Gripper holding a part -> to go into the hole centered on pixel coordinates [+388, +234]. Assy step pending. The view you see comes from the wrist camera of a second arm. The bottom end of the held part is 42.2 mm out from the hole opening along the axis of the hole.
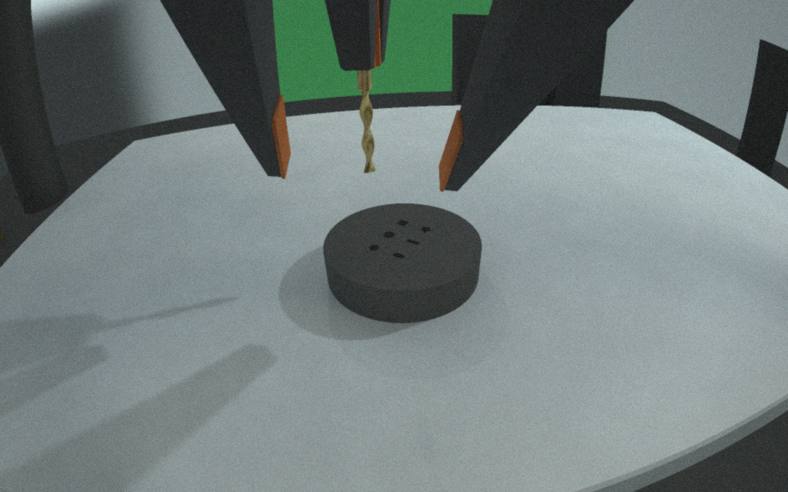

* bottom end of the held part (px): [369, 171]
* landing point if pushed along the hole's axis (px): [373, 235]
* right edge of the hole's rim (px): [395, 234]
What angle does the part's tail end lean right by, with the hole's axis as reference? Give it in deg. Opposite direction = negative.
0
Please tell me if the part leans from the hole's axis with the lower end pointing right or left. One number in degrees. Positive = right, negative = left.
0
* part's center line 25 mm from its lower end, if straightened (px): [367, 128]
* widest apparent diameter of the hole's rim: 12 px
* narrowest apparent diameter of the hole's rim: 6 px
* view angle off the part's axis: 67 deg
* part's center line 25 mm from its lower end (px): [367, 128]
